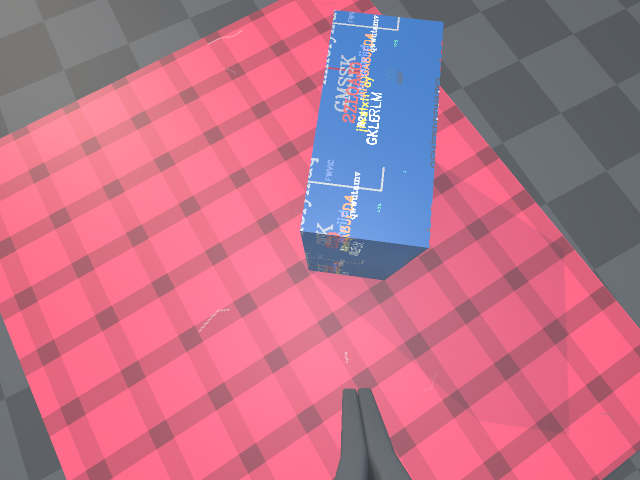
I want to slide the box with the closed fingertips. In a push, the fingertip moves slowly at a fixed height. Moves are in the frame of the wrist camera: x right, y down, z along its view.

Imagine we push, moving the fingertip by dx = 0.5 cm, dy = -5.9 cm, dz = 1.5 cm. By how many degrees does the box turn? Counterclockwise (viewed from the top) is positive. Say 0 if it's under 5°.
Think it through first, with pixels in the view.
The push goes from (356, 411) to (367, 209).
In the view, it goes mostly up.
The center of mass is at (363, 168). Projected to the push's height, it's at (371, 140).
The push's line passes through the center of mass.
Pushing up, through the center of mass, slides it with almost no turn.
Answer: 0

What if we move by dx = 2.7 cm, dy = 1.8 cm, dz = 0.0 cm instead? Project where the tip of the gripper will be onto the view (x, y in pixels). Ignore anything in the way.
(451, 474)

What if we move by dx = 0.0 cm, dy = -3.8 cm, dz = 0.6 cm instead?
(354, 278)

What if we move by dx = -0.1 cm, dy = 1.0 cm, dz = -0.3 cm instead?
(354, 450)
